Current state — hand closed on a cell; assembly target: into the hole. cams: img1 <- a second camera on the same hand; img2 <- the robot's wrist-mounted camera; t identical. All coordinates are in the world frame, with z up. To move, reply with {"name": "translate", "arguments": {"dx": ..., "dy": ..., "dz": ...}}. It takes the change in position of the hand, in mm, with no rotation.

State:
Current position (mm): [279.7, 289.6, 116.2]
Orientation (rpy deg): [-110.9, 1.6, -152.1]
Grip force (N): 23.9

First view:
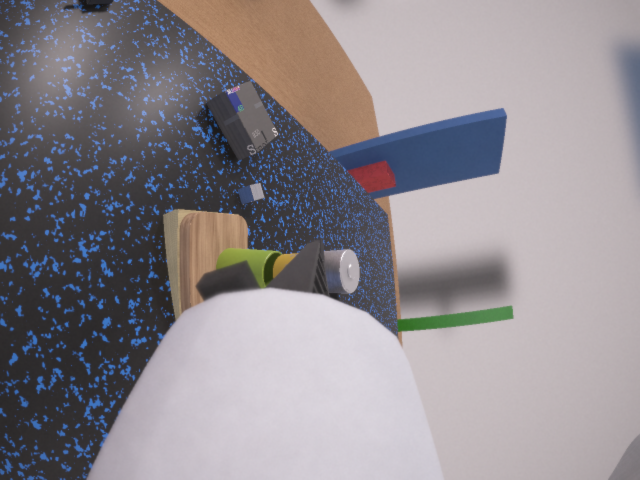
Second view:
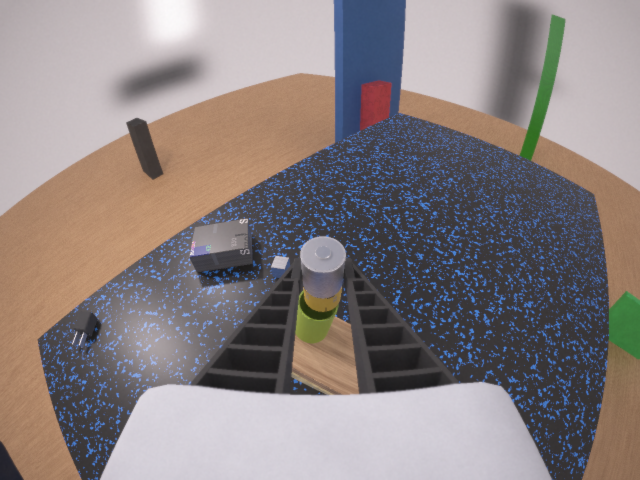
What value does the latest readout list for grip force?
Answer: 23.9 N
